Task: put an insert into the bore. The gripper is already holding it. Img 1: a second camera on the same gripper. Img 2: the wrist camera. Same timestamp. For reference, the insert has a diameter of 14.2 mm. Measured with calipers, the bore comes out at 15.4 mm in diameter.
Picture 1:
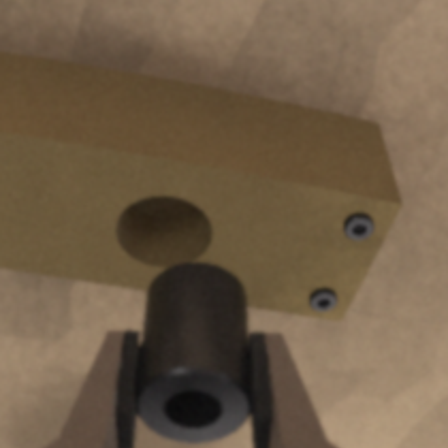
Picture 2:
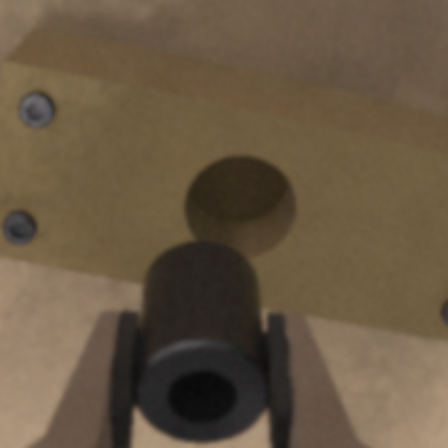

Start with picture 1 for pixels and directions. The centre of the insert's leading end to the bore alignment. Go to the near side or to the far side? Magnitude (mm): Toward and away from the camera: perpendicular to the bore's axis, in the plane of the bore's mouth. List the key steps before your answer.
Picture 1: leading end at (196, 301), bore at (164, 233)
Picture 2: leading end at (200, 290), bore at (240, 208)
Let g be the gap along the axis, d the offset away from picture 1's camera, and s the offset to the right in picture 1
s ≈ 5.2 mm
In picture 1 it looks 9.2 mm out along the axis: 0.67 g + 0.74 d - 0.02 s = 9.2
In picture 2 it looks 9.4 mm out along the axis: 0.39 g - 0.91 d - 0.14 s = 9.4
Solving: g = 17.8 mm, d = -3.5 mm
Final answer: 3.5 mm to the far side
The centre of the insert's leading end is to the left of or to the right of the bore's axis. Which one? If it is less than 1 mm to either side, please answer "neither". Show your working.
Leading end at (196, 301), bore at (164, 233)
Gap along the axis ≈ 17.7 mm
Pushed straight in, it lands at (198, 217)
Its miss has a component of 33.4 px right
Scale that way ≈ 6.37 px/mm
Offset = 33.4 / 6.37 = 5.2 mm
Final answer: right
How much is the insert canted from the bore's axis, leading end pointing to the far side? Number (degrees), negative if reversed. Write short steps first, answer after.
Leading end at (196, 301)
10 mm back along its center line: (194, 352)
If it were straight, that would be at (195, 357)
The difference has a component of 4.7 px to the near side
At about 4.79 px/mm, that's 4.7 / 4.79 = 1.0 mm
Its rear end leans asin(1.0 / 10) = 6° that way, so its leading end points to the far side
Final answer: 6
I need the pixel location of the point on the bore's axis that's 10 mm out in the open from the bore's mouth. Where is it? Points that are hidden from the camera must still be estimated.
(161, 278)
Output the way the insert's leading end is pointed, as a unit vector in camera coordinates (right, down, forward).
[0.02, -0.65, 0.76]
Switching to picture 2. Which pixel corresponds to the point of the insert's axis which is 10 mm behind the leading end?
(201, 340)
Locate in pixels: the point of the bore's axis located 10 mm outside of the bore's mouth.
(243, 239)
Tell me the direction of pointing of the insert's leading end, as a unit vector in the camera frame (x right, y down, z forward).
[-0.01, -0.53, 0.85]
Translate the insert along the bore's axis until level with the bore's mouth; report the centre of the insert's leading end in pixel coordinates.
(201, 230)
